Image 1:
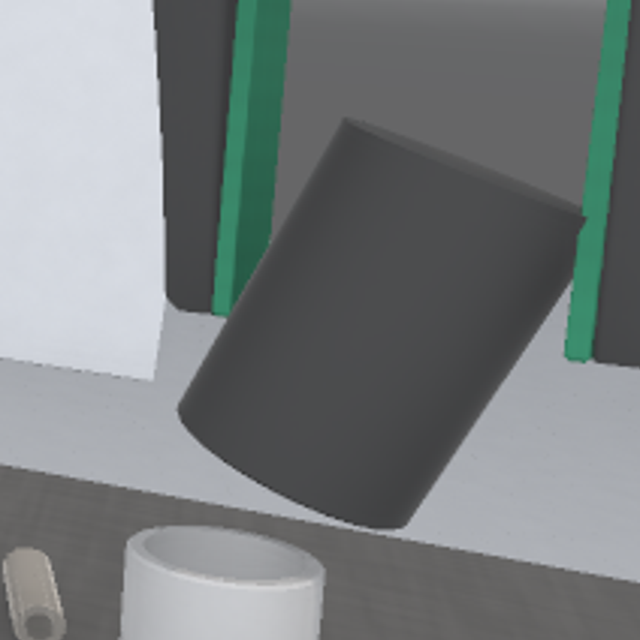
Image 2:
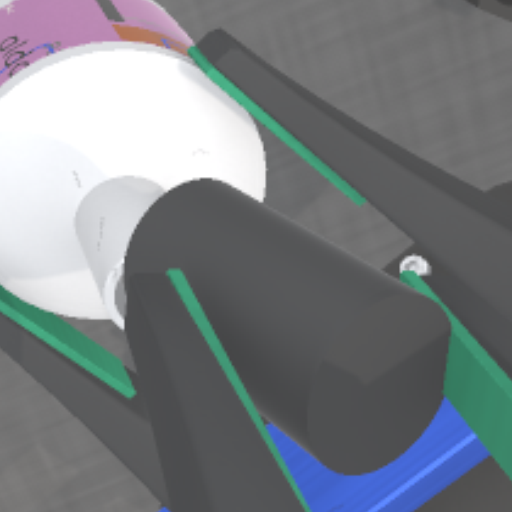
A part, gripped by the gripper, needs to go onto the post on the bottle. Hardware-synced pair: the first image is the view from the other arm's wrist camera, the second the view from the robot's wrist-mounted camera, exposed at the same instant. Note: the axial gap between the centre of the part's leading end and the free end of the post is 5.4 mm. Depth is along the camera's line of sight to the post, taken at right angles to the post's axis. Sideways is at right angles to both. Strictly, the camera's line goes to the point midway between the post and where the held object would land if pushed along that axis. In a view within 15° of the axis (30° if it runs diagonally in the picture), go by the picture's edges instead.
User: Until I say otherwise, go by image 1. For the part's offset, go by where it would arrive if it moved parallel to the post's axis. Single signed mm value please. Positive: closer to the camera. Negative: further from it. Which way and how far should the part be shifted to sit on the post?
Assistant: 8.8

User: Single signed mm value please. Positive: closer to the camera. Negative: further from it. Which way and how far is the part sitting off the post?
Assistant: -8.8

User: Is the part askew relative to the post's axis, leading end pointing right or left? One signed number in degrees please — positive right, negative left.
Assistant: -22.7

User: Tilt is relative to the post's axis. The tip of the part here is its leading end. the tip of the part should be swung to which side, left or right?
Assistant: right

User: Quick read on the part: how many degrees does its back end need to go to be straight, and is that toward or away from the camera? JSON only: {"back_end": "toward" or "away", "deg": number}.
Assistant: {"back_end": "away", "deg": 2.8}

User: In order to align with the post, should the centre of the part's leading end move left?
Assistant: yes

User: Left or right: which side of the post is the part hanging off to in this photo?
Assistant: right
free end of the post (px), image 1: x=222, y=553
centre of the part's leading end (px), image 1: x=287, y=463
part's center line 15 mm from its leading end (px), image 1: x=388, y=300
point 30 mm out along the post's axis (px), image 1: x=254, y=161
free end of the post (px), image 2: x=160, y=293
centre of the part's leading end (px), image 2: x=187, y=252
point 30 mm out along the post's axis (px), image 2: x=255, y=492
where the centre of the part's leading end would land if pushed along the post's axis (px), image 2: x=172, y=225
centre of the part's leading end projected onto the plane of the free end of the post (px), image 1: x=281, y=527
